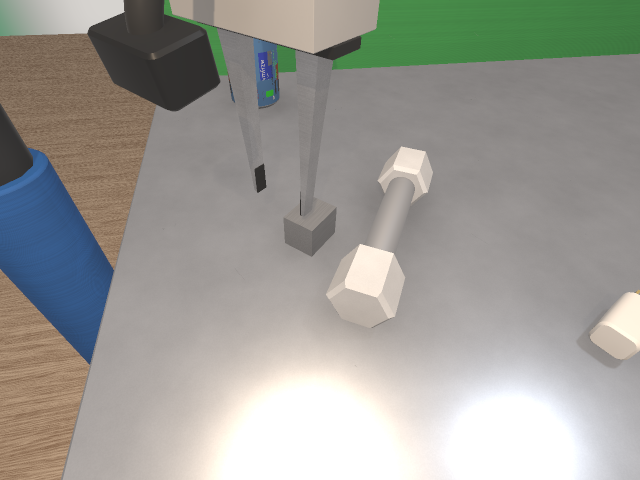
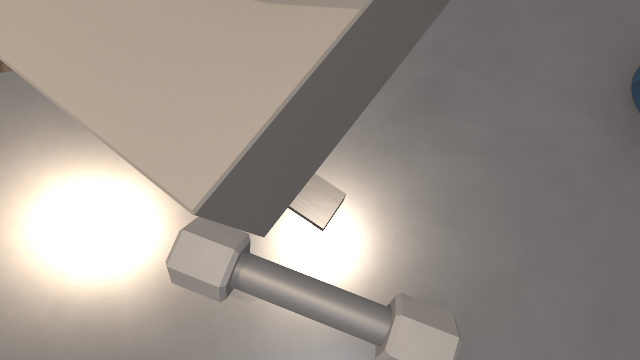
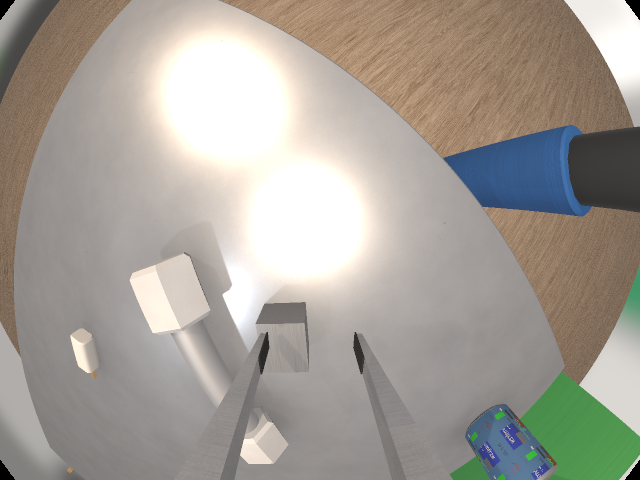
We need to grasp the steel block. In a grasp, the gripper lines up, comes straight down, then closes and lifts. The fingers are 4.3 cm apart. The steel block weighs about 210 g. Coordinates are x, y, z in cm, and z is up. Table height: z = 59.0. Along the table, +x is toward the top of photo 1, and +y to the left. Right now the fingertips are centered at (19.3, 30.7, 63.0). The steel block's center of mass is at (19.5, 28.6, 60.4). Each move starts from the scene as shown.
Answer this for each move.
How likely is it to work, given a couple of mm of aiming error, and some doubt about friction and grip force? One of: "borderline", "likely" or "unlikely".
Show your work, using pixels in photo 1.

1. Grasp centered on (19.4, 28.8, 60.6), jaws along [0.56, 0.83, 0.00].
Open fingertips: (286, 214) and (329, 235)
Their height above the table: 1.6 cm
Way in: clear.
The fingers overlap it by 1.3 cm from their tips.
Width at the pads: 2.7 cm
Once gripped, the pads press on it head-on.
Weight: about 210 g
Center of mass: (310, 225), 0.2 cm horizontally from the middle of where it's gripped
The pads can hold that.
Answer: likely

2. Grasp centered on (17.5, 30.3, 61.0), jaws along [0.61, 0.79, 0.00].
Open fingertips: (268, 225) and (310, 249)
Their height above the table: 2.0 cm
Way in: clear.
Between the pads: nothing. They close 0.3 cm to the side of it.
Answer: unlikely
